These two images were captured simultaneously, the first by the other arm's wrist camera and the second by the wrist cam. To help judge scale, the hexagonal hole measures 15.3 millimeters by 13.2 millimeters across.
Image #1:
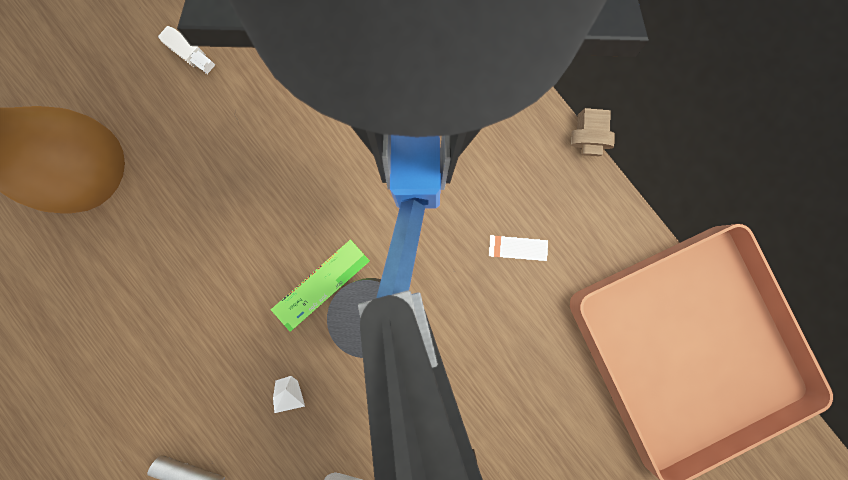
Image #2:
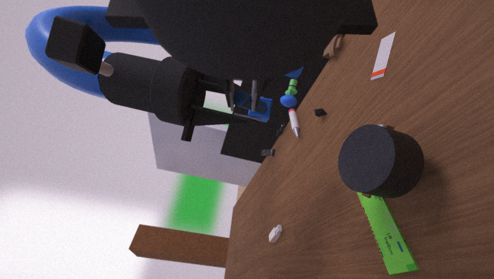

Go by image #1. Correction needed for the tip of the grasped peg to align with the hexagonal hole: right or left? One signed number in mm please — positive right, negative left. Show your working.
Tip at (412, 209), hexagonal hole at (415, 202)
Gap along the axis ≈ 2.9 mm
Pushed straight in, it lands at (412, 203)
Its miss has a component of 3.0 px left
Scale that way ≈ 1.95 px/mm
Offset = 3.0 / 1.95 = 1.5 mm
Answer: 1.5
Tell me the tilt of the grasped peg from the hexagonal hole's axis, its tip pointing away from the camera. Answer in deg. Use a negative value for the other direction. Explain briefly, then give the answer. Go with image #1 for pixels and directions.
If it were straight, the grasped peg would be seen about 73° from end-on
It's seen about 50° from end-on
Its rear end leans 73 - 50 = 23° closer to the camera, so its tip points farther from the camera
Answer: 23
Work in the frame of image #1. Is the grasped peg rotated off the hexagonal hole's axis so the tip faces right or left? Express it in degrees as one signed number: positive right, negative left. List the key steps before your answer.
Tip at (412, 209)
30 mm back along its center line: (401, 257)
If it were straight, that would be at (412, 267)
The difference has a component of 10.3 px left
At about 2.09 px/mm, that's 10.3 / 2.09 = 4.9 mm
Its rear end leans asin(4.9 / 30) = 9° that way, so its tip points right
Answer: 9
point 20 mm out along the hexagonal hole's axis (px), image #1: (415, 240)
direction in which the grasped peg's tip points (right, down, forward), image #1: [0.15, -0.81, 0.57]
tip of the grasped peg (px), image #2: (262, 108)
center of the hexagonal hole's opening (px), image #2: (260, 107)
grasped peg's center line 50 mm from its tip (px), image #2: (244, 100)
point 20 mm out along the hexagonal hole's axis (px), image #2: (262, 102)
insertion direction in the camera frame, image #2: [-0.03, 0.05, 1.00]
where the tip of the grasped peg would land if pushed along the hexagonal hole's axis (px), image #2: (262, 108)
